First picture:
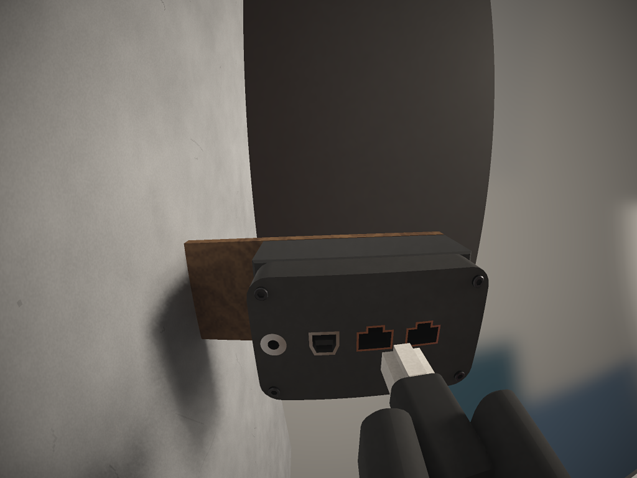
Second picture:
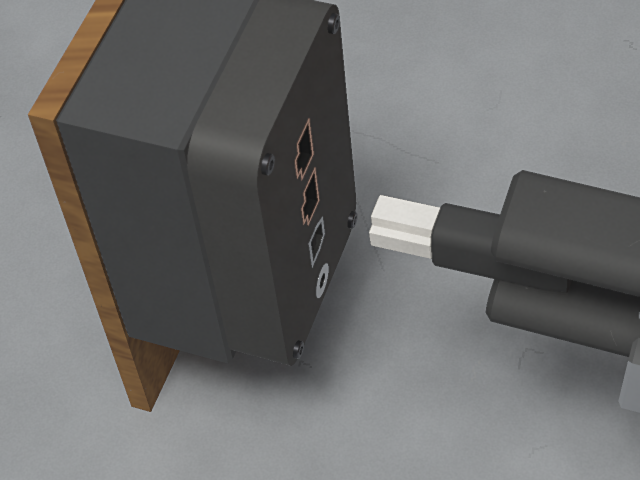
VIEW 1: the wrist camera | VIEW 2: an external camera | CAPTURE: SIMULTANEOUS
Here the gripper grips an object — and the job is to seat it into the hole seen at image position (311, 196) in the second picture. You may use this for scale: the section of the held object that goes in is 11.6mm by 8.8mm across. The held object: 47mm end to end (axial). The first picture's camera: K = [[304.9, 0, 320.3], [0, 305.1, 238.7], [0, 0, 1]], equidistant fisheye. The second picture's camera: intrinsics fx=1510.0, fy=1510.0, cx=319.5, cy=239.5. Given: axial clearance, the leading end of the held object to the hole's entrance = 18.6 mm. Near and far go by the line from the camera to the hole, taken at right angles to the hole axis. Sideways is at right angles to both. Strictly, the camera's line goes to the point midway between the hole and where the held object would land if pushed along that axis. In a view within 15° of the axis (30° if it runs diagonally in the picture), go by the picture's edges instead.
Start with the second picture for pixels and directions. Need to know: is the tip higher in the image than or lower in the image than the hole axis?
lower
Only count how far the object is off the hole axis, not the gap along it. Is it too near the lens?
Yes
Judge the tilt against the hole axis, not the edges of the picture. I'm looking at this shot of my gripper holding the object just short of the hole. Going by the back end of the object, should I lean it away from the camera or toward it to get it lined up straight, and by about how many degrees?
Away from the camera, 1.9°
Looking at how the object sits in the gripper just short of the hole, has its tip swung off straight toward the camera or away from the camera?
Its tip has swung 1.9° away from the camera.
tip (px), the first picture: [399, 358]
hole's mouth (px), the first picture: [374, 340]
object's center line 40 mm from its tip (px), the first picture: [450, 464]
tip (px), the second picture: [376, 220]
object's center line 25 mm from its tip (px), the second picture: [479, 243]
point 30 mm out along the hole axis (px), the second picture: [429, 224]
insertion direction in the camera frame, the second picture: [-0.94, -0.23, 0.25]
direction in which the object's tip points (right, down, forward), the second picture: [-0.94, -0.21, 0.28]
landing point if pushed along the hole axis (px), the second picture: [302, 202]
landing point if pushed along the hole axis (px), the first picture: [386, 327]
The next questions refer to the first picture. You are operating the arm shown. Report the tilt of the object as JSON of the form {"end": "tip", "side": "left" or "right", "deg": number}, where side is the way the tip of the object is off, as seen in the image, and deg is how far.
{"end": "tip", "side": "left", "deg": 2.1}
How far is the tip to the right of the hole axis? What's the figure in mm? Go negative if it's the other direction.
6
